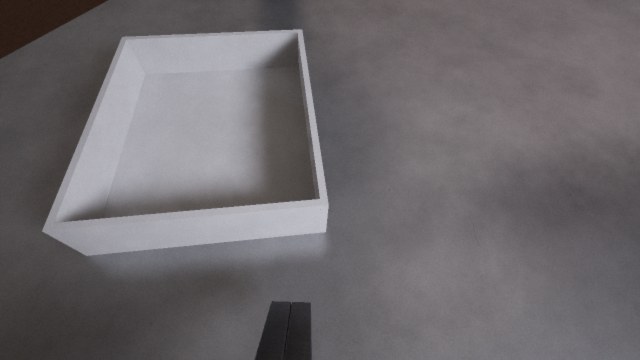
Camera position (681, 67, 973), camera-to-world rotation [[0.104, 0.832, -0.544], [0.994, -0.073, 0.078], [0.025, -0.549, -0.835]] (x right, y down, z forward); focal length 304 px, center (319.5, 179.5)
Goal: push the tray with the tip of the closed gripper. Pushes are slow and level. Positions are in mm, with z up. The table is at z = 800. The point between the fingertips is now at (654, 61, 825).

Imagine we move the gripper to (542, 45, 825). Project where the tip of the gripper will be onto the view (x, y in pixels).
(258, 130)

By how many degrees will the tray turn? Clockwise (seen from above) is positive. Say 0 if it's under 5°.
-12
